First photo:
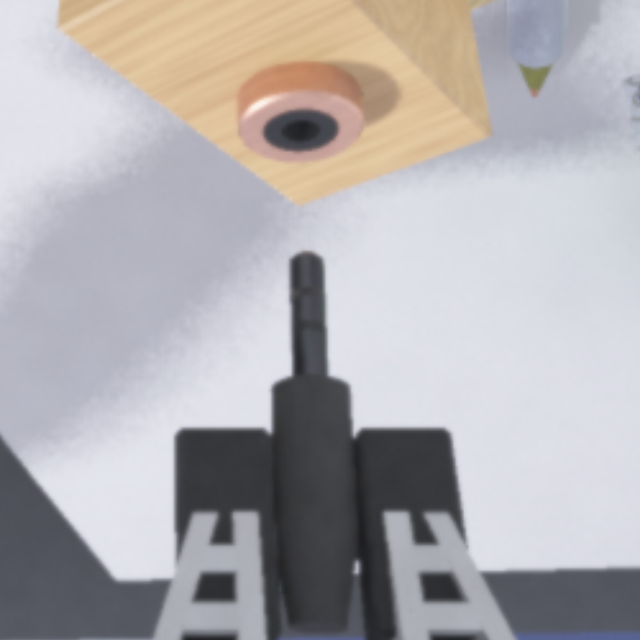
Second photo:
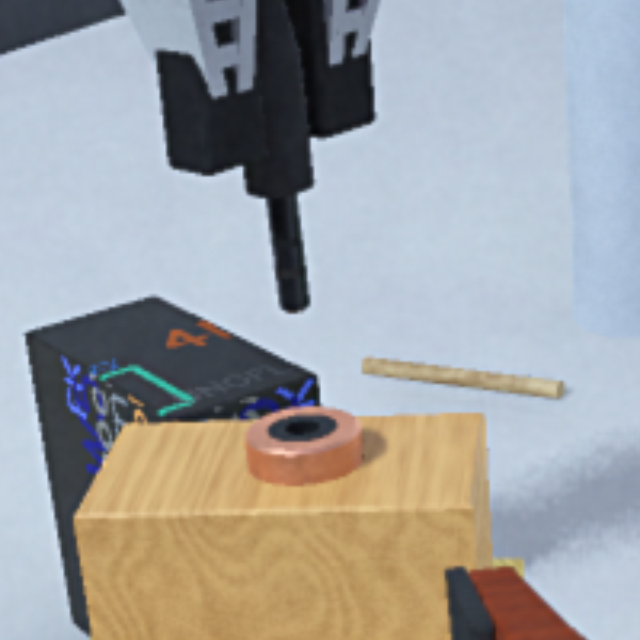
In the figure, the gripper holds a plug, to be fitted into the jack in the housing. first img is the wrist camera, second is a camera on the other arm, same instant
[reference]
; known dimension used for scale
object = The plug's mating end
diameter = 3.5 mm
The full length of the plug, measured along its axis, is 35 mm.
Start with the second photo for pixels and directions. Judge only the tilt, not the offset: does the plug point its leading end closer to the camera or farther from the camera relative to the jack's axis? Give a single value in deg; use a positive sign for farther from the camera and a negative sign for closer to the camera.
1.2
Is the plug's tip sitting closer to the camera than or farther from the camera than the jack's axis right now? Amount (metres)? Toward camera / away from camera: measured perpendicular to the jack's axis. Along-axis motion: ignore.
closer, 0.0009 m
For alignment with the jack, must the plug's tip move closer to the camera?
no
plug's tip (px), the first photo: [306, 256]
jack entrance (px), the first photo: [300, 130]
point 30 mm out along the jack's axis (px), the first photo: [319, 400]
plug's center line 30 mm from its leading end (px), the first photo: [316, 566]
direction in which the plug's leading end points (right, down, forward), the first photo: [0.04, -0.83, 0.55]
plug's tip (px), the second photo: [295, 309]
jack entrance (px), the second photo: [302, 428]
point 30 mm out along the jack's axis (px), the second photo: [277, 171]
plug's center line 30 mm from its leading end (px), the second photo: [261, 37]
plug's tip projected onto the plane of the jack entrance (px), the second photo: [307, 430]
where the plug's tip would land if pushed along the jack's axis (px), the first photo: [298, 135]
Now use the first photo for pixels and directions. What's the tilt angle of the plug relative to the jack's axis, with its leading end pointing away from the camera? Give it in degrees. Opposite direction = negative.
0.3
